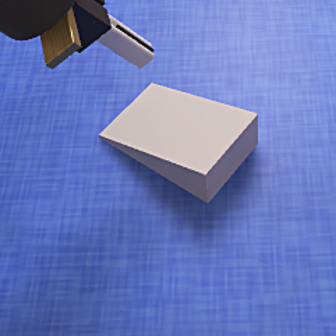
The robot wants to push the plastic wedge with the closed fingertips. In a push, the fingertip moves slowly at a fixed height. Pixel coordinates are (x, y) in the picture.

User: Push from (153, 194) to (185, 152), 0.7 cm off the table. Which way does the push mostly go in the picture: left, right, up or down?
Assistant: up

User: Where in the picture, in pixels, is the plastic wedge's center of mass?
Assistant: (192, 139)

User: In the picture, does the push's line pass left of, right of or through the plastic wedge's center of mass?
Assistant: Through it

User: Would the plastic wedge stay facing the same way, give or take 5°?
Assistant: Yes
